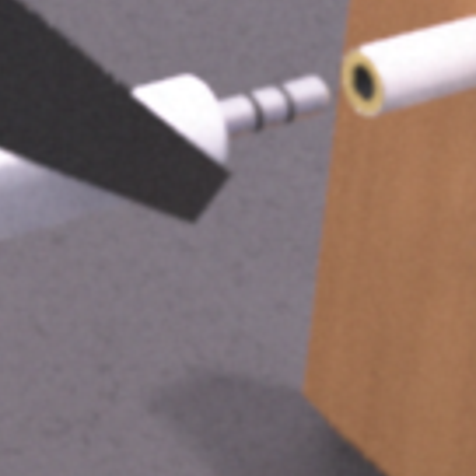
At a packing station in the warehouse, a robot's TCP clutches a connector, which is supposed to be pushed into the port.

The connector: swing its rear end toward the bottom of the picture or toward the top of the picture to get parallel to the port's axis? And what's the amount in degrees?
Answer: 0°

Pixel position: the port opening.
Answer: [363, 82]

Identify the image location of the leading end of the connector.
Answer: [321, 94]

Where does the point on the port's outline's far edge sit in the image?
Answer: [352, 85]

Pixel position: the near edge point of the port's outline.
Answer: [374, 79]

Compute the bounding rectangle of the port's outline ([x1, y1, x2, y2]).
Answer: [351, 63, 376, 102]

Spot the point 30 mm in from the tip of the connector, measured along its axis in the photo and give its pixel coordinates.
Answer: [43, 170]

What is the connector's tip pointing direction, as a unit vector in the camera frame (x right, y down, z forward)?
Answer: [0.85, -0.19, 0.49]

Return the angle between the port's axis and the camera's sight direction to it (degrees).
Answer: 55°

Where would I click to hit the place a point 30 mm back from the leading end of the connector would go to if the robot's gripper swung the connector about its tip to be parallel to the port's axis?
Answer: [42, 170]

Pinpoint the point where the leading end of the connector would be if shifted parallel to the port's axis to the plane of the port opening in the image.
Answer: [363, 82]

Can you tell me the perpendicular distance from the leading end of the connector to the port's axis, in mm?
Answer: 0.0 mm
